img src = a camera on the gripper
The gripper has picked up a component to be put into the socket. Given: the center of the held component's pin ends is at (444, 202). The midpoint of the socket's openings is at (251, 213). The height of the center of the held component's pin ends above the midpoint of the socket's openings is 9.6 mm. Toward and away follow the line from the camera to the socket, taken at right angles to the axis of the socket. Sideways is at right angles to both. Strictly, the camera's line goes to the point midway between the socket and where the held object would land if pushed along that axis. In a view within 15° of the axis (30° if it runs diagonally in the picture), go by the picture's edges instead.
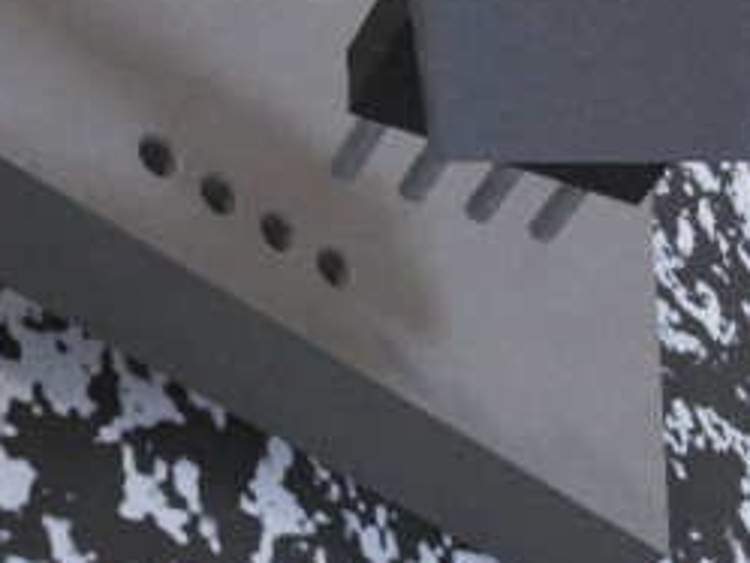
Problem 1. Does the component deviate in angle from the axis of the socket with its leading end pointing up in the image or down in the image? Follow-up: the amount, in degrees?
Down, 16°
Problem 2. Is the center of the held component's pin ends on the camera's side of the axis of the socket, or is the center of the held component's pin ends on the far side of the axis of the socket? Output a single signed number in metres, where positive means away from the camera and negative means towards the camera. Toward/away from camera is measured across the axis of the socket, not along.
0.0055
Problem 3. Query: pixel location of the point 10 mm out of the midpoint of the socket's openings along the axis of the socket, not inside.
(347, 140)
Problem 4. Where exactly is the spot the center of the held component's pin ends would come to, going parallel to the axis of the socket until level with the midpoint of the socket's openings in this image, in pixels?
(351, 267)
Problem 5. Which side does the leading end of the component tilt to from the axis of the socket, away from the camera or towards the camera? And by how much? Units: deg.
Away, 7°
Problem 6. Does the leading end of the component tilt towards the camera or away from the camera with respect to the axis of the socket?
Away
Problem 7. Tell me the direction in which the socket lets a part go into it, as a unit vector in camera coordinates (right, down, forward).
[-0.73, 0.50, 0.47]
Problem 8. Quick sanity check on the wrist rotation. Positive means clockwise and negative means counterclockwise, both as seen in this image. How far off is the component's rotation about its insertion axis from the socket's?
-5°
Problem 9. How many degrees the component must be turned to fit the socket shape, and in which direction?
5° clockwise
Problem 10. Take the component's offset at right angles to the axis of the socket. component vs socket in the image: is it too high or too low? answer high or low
low
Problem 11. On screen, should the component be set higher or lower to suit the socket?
higher
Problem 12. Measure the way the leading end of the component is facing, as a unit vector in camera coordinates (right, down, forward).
[-0.50, 0.66, 0.57]
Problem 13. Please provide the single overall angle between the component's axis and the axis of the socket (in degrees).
17°
